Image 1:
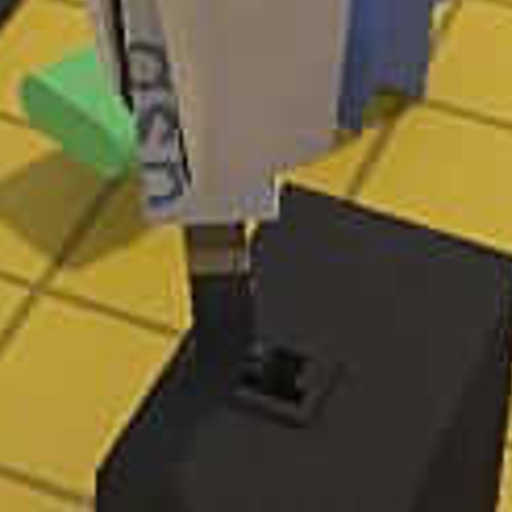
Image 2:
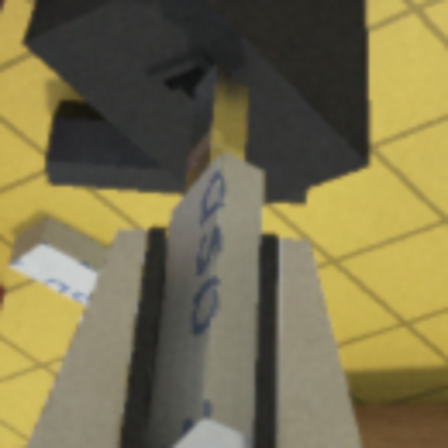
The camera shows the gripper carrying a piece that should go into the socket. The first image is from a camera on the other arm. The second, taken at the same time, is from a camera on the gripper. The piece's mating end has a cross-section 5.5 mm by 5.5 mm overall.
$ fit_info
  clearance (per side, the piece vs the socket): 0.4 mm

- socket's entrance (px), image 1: [279, 372]
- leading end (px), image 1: [228, 343]
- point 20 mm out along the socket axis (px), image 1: [293, 189]
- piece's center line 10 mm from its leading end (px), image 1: [218, 256]
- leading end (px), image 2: [224, 82]
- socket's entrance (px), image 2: [194, 87]
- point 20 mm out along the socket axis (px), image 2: [172, 241]
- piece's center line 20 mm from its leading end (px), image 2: [214, 223]
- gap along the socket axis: 1.3 mm
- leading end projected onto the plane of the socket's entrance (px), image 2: [225, 73]
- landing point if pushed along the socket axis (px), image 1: [227, 354]
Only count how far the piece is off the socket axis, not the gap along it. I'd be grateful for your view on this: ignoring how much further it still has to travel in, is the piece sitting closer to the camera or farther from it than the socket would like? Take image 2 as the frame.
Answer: closer
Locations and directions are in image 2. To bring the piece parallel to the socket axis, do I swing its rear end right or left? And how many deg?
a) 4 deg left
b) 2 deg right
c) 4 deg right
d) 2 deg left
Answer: d
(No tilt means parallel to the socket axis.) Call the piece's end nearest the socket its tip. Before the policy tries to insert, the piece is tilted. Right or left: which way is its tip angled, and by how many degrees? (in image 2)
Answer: Left, 2 degrees
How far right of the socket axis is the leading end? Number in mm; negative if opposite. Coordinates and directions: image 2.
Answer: 3.9
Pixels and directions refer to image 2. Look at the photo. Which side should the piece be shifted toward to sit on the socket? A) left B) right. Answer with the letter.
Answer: A
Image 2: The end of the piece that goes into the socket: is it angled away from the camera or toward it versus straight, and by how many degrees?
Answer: Away from the camera, 8°
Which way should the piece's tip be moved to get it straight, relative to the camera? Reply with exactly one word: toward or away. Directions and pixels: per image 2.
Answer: toward
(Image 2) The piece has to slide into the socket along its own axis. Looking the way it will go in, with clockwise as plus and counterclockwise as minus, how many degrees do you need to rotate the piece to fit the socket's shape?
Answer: +23°
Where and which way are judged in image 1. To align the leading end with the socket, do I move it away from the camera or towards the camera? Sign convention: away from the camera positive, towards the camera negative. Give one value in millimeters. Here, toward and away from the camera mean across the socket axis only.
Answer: -1.7
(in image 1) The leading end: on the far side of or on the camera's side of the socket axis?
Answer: far side
